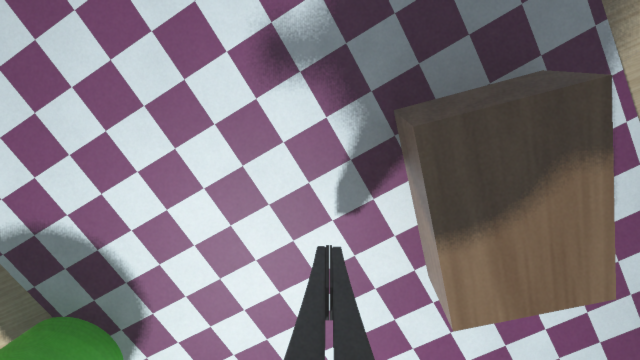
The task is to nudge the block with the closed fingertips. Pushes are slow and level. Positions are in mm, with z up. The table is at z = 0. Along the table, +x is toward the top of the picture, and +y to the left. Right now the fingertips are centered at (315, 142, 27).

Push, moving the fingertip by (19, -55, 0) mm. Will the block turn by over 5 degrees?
No.

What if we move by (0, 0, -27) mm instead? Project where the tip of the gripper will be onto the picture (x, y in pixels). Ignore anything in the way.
(329, 230)

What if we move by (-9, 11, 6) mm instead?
(301, 286)

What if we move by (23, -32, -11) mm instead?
(402, 199)

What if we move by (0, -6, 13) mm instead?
(345, 277)
